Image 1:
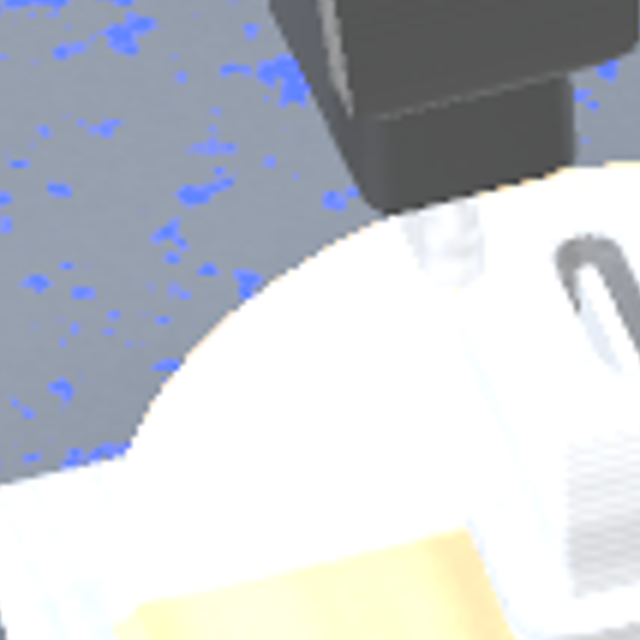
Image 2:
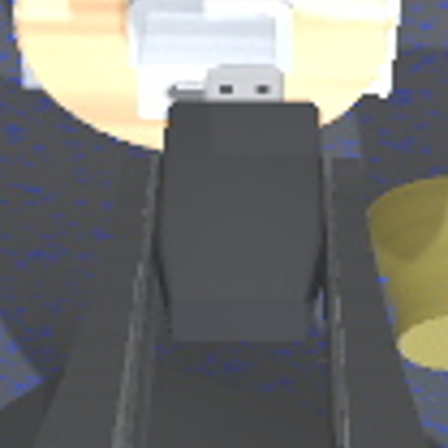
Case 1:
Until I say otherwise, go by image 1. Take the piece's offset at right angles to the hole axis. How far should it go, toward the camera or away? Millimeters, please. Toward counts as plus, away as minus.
+2.6 mm
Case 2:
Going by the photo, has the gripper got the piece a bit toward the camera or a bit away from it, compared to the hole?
A bit away from the camera, 2.6 mm.
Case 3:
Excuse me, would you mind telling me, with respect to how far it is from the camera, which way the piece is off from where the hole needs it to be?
Too far from the camera
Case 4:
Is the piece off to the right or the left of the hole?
It's off to the left.
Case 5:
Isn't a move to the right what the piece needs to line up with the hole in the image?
Yes
